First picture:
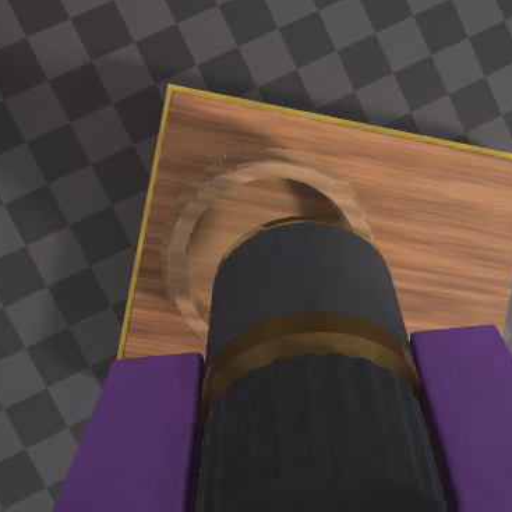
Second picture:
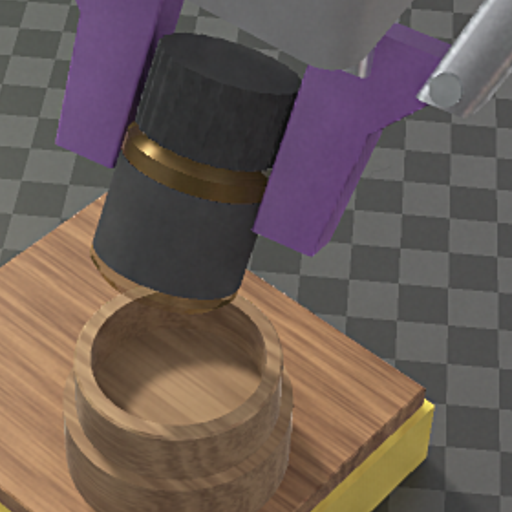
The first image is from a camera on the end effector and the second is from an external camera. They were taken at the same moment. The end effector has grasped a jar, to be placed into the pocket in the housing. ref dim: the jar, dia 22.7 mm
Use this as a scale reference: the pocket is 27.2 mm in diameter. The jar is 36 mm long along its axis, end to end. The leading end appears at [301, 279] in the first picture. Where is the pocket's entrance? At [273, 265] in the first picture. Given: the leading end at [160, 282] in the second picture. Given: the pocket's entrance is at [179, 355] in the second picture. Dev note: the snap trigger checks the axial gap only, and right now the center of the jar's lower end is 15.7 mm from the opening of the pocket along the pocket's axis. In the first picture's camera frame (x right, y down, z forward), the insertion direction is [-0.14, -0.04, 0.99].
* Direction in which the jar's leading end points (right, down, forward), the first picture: [-0.08, -0.49, 0.87]
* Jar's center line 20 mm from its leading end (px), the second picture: [199, 161]
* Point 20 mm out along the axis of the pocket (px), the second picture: [179, 265]
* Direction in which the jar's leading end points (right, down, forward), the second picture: [-0.31, 0.90, 0.31]
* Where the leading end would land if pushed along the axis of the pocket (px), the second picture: [160, 351]
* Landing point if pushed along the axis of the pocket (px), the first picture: [291, 258]

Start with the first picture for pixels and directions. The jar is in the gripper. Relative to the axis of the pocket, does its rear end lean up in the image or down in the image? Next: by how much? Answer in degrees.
Down, 27.1 degrees

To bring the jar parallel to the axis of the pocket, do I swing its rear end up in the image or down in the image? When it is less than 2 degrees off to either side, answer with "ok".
Up

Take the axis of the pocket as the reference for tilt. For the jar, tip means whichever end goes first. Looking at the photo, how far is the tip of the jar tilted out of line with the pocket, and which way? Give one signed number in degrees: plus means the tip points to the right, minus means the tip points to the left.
2.5°

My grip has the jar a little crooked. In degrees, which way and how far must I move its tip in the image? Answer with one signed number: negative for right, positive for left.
2.5°

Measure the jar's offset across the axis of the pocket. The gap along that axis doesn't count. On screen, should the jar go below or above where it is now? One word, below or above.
below
